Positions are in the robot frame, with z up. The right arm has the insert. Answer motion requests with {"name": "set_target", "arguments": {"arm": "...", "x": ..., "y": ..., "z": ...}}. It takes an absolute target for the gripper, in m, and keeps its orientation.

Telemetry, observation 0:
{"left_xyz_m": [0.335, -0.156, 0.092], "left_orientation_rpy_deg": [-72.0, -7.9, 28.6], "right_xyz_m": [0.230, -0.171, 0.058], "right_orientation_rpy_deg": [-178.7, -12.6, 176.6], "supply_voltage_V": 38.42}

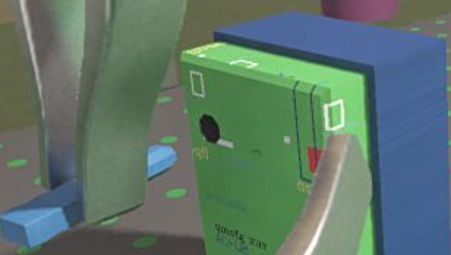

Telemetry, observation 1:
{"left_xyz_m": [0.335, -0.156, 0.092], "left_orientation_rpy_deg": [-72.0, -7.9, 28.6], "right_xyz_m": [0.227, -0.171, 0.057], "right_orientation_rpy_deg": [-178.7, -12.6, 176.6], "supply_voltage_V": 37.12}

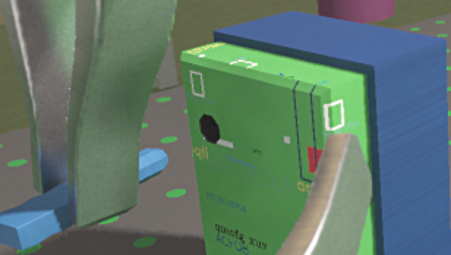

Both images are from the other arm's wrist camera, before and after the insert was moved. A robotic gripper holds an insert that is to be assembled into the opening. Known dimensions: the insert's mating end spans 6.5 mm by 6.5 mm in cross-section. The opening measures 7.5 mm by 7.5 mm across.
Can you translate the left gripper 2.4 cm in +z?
{"name": "set_target", "arguments": {"arm": "left", "x": 0.335, "y": -0.156, "z": 0.116}}
